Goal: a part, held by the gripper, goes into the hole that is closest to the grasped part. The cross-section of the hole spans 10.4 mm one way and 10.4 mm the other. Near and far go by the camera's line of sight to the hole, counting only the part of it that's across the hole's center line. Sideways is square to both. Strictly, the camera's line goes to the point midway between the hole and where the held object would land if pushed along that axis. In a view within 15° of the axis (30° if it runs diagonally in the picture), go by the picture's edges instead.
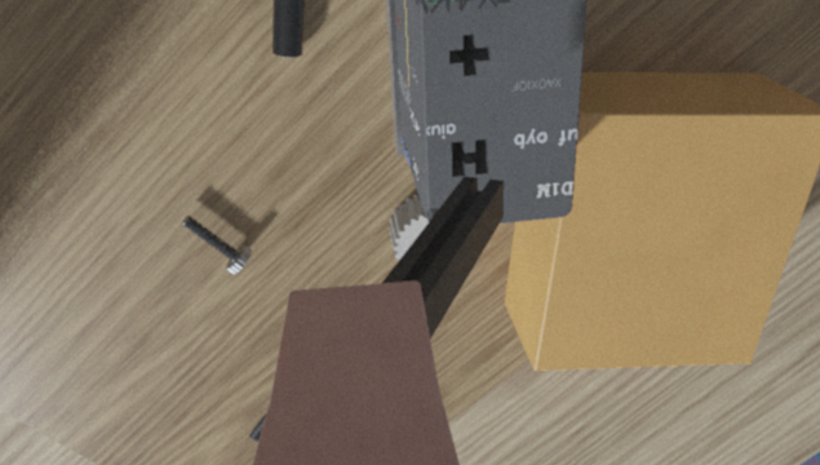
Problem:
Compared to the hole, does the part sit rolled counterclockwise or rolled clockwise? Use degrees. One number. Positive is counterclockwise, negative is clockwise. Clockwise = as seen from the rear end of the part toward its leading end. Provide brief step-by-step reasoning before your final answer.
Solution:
Across its leading end, its midline runs from (464, 194) to (503, 199)
Matched to the hole, that would run from (464, 194) to (503, 199)
So it's rolled about 0°
Answer: 0
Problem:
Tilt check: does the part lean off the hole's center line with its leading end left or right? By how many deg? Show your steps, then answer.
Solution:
Leading end at (483, 196)
30 mm back along its center line: (444, 254)
If it were straight, that would be at (514, 257)
The difference has a component of 61.3 px left
At about 4.72 px/mm, that's 61.3 / 4.72 = 13.0 mm
Its rear end leans asin(13.0 / 30) = 26° that way, so its leading end points right
Answer: right, 26 deg
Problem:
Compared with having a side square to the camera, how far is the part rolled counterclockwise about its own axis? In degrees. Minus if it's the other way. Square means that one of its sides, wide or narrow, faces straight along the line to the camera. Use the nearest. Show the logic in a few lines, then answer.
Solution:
Across its leading end, its midline runs from (464, 194) to (503, 199)
Square to the camera, that would run from (466, 185) to (500, 208)
So it's rolled about 30° counterclockwise
Answer: 30
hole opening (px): (470, 158)
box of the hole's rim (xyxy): [451, 138, 488, 177]
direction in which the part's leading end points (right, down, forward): [0.39, -0.47, 0.79]
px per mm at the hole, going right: 3.7
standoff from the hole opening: 25.0 mm
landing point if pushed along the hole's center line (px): (464, 158)
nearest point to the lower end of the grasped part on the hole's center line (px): (490, 196)
